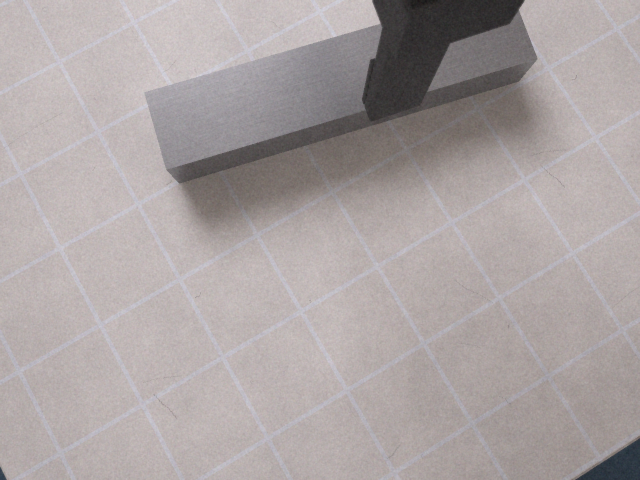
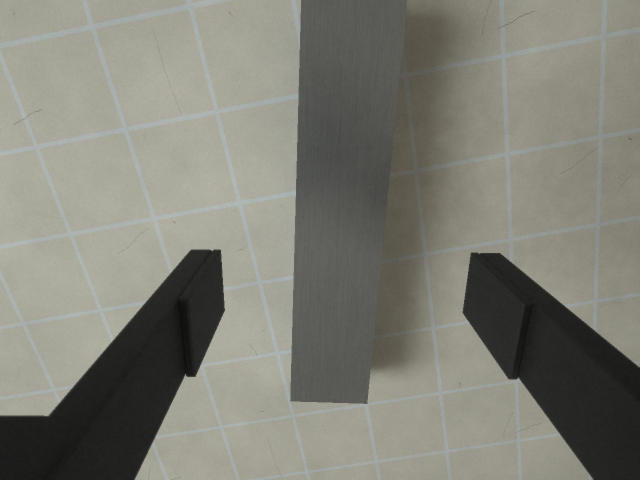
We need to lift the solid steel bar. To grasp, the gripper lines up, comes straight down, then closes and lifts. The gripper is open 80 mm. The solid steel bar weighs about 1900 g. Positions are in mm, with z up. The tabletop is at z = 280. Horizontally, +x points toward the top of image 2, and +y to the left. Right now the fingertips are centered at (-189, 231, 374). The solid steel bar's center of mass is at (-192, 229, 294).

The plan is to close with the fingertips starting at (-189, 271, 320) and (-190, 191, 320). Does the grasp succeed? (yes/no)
no
